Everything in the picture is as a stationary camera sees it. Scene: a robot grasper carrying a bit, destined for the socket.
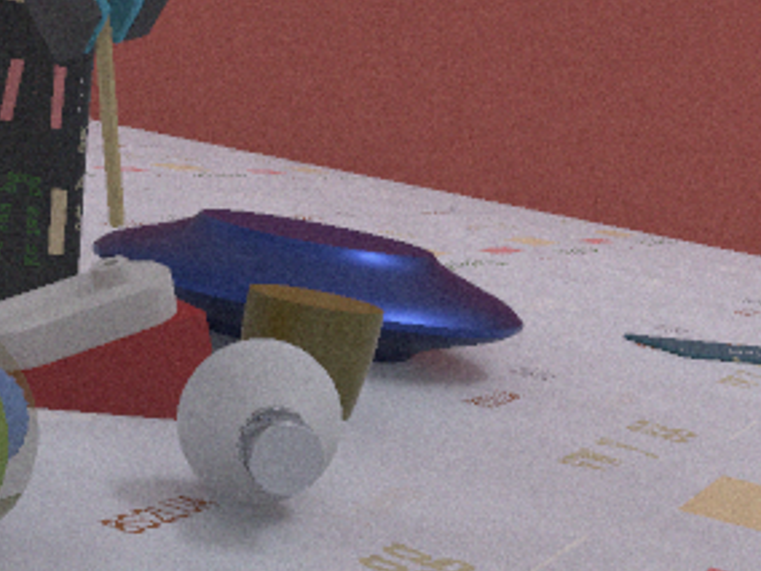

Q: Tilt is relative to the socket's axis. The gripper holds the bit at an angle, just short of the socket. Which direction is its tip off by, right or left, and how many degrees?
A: Left, 7 degrees
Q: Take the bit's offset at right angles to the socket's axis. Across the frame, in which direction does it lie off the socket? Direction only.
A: right
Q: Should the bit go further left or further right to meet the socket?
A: left
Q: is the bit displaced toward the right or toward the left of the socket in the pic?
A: toward the right
